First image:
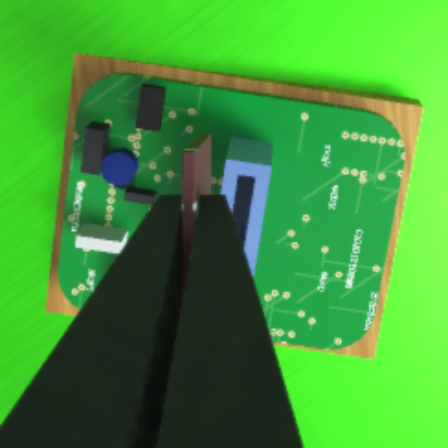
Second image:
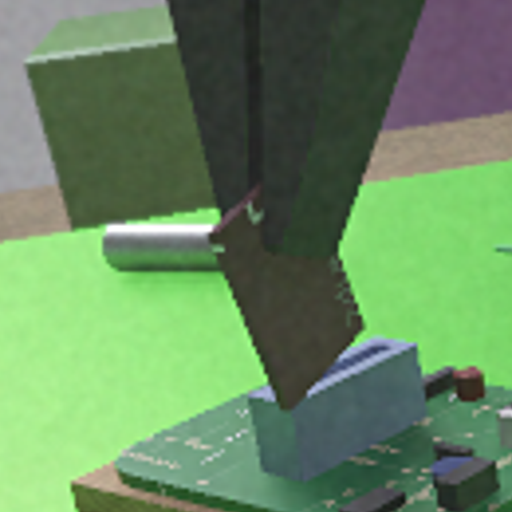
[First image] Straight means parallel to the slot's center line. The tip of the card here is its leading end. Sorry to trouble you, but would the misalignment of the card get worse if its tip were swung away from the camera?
Yes
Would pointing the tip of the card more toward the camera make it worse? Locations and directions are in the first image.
No
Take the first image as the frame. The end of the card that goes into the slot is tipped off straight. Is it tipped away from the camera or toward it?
away
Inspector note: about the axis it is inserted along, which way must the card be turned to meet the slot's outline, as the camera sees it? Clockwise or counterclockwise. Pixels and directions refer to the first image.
clockwise
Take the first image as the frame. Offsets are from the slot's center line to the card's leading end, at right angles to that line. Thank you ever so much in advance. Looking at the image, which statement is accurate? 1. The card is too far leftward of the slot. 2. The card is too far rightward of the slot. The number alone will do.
1
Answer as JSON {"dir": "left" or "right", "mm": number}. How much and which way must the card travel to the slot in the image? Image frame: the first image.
{"dir": "right", "mm": 8}
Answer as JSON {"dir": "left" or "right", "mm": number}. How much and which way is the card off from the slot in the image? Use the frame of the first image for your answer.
{"dir": "left", "mm": 8}
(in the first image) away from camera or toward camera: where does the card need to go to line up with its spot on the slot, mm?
away from camera, 9 mm
